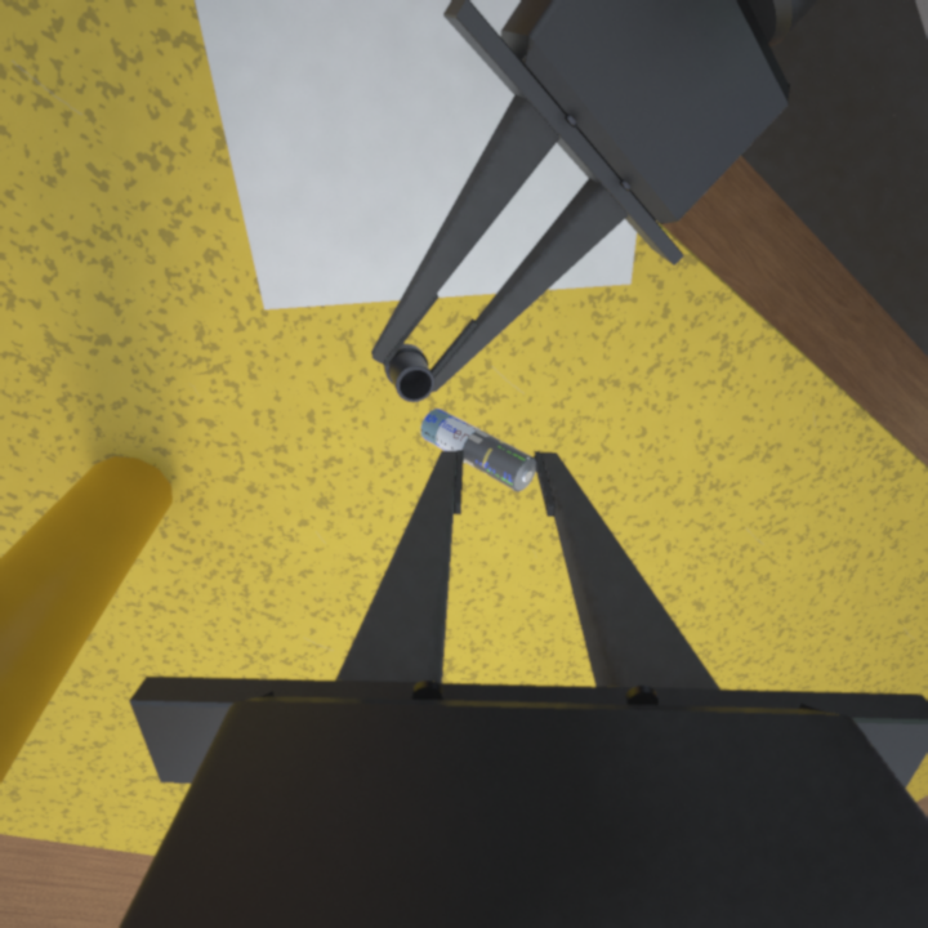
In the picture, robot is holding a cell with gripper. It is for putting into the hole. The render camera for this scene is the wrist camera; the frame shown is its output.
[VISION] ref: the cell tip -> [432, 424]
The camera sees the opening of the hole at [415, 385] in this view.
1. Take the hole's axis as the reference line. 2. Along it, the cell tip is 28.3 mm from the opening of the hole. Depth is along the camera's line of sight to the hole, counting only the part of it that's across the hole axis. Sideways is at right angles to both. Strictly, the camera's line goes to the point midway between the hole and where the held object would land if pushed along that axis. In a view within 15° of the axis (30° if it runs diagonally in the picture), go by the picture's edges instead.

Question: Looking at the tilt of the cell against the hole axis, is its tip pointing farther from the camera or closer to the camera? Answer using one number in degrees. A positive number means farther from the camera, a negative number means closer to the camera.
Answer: -11
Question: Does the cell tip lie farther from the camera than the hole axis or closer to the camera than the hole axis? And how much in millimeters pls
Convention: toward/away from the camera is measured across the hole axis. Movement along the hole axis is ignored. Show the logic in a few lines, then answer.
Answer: Tip at [432, 424], hole at [415, 385]
Gap along the axis ≈ 28.3 mm
Pushed straight in, it lands at [416, 393]
Its miss has a component of 7.8 px farther from the camera
Scale that way ≈ 1.9 px/mm
Offset = 7.8 / 1.9 = 4.1 mm
Answer: farther, 4.1 mm
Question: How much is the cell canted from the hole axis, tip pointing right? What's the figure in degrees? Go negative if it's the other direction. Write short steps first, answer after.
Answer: Tip at [432, 424]
50 mm back along its center line: [525, 474]
If it were straight, that would be at [470, 497]
The difference has a component of 61.2 px right
At about 2.8 px/mm, that's 61.2 / 2.8 = 21.9 mm
Its rear end leans asin(21.9 / 50) = 26° that way, so its tip points left
Answer: -26
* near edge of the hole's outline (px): [408, 371]
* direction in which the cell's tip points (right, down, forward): [-0.72, -0.42, 0.56]
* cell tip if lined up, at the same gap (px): [431, 415]
